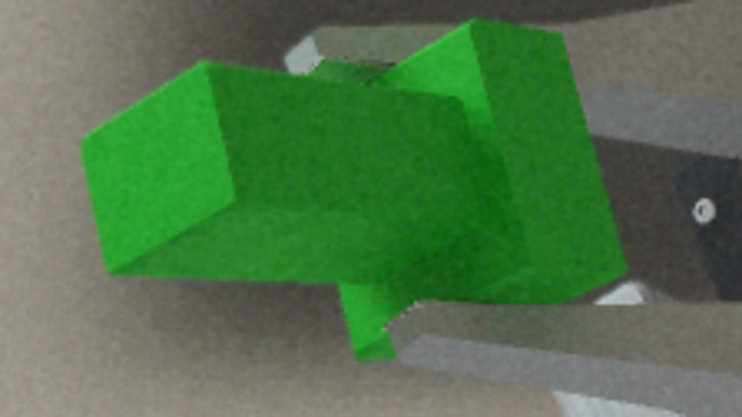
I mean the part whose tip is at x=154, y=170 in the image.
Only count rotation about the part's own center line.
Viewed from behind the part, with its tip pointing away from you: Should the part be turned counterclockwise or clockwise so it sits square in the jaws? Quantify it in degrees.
Clockwise, 9°

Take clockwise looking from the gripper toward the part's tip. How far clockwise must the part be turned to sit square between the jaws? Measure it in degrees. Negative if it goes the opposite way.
9
